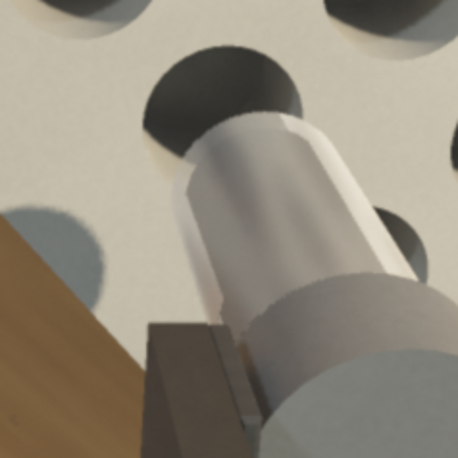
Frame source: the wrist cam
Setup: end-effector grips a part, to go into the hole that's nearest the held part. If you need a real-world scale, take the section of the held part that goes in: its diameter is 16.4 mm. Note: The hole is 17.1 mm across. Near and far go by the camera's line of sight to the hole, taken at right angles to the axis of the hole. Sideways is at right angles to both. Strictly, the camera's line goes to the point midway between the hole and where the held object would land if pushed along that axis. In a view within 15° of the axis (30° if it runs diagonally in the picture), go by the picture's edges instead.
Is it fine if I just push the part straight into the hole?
Yes. It's lined up and straight, so slide it straight in.
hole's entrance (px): (222, 124)
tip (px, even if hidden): (256, 192)
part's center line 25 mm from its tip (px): (306, 299)
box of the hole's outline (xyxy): [142, 45, 303, 199]
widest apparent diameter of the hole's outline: 164 px
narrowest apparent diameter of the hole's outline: 150 px
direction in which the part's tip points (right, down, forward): [0.00, -0.43, 0.90]
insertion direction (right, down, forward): [0.00, -0.43, 0.90]
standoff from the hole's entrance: 21.8 mm
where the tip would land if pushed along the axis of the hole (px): (222, 121)
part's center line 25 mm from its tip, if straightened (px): (306, 299)
